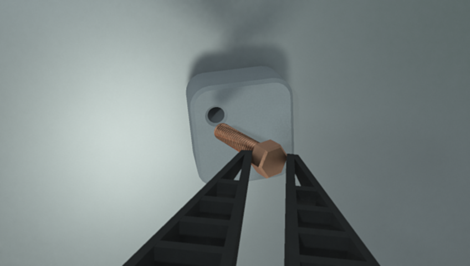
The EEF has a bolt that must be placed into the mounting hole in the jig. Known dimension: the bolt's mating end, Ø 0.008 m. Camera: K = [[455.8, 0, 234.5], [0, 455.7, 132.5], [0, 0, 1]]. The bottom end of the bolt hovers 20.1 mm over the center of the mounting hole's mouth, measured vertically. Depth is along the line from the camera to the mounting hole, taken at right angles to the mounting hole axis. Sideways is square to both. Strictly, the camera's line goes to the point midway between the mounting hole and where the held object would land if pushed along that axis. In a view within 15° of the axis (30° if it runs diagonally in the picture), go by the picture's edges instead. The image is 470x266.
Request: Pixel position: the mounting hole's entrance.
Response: x=216, y=116

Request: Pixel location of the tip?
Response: x=221, y=130

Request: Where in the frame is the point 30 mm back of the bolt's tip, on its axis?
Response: x=259, y=153

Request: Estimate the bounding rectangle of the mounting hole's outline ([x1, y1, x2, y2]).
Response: [207, 107, 225, 124]

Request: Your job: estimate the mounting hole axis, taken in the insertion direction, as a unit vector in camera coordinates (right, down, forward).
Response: [-0.18, -0.38, 0.91]

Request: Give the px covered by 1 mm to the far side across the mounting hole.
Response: 1.9

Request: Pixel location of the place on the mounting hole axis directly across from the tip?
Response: x=223, y=131

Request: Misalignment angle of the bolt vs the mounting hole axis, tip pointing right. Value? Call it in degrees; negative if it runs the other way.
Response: -21

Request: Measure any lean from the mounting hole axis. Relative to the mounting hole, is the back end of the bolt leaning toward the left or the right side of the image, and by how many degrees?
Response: Toward the right side, 21 degrees

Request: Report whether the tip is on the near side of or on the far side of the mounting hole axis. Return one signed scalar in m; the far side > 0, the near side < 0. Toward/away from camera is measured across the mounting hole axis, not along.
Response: -0.0005

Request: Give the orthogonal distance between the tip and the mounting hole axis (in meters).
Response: 0.0010 m
